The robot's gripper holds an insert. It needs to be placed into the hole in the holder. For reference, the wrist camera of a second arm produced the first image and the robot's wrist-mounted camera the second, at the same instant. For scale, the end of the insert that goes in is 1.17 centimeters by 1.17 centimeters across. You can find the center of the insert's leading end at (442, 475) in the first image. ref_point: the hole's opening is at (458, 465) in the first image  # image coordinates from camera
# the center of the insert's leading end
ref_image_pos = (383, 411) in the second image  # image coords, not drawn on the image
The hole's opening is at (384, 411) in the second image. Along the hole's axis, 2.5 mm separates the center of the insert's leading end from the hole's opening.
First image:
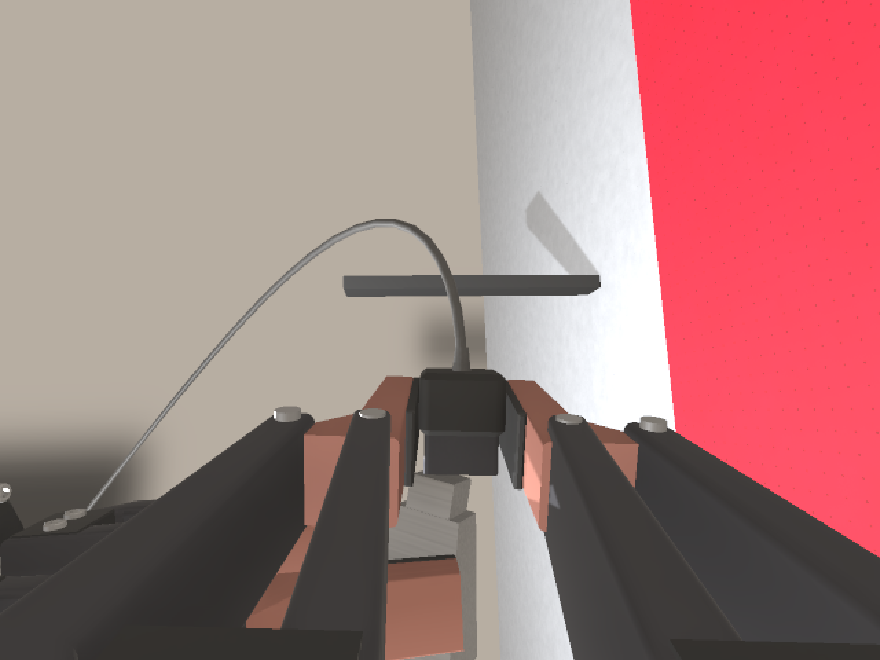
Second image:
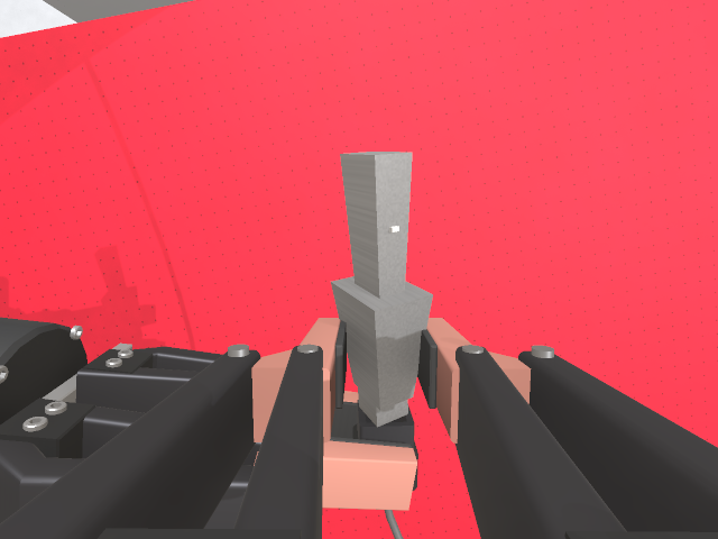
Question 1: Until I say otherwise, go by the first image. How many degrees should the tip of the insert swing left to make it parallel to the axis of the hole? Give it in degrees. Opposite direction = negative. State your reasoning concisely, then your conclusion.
Tip at (442, 475)
10 mm back along its center line: (435, 515)
If it were straight, that would be at (441, 515)
The difference has a component of 5.3 px left
At about 3.98 px/mm, that's 5.3 / 3.98 = 1.3 mm
Its rear end leans asin(1.3 / 10) = 7° that way, so its tip points right
Answer: 7
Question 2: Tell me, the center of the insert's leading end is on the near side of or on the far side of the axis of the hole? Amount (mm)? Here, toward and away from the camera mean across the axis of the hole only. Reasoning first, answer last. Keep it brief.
The first image: tip at (442, 475), hole at (458, 465)
The second image: tip at (383, 411), hole at (384, 411)
Let g be the gap along the axis, d the offset away from the first image's camera, and s the offset to the right in the first image
s ≈ -4.2 mm
In the first image it looks 2.8 mm out along the axis: 0.97 g - 0.26 d = 2.8
In the second image it looks -0.4 mm across the axis (right is positive): 0.99 d - 0.17 s = -0.4
Solving: g = 2.6 mm, d = -1.1 mm
Answer: Near side, 1.1 mm
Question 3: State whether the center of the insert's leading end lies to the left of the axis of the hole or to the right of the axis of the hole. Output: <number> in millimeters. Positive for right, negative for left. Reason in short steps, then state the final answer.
Tip at (442, 475), hole at (458, 465)
Gap along the axis ≈ 2.5 mm
Pushed straight in, it lands at (442, 465)
Its miss has a component of 16.6 px left
Scale that way ≈ 3.95 px/mm
Offset = 16.6 / 3.95 = 4.2 mm
Answer: -4.2
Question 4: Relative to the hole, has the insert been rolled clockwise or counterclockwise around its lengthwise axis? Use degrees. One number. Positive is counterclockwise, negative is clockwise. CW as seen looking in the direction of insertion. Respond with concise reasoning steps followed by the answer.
Across its tip, its midline runs from (422, 470) to (462, 481)
Matched to the hole, that would run from (420, 472) to (463, 479)
So it's rolled about 26° counterclockwise
Answer: 26
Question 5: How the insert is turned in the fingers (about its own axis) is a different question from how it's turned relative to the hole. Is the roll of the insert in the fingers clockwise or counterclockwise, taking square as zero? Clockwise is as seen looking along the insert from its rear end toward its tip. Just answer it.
Counterclockwise
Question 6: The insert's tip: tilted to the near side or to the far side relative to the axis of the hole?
Far side
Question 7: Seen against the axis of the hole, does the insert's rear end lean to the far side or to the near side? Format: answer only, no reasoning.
Near side
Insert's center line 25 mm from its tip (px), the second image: (380, 343)
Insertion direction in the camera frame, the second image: [-0.01, 0.98, 0.18]
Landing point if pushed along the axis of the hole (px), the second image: (383, 418)
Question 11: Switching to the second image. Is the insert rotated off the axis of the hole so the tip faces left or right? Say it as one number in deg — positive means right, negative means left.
2
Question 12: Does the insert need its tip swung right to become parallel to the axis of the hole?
No
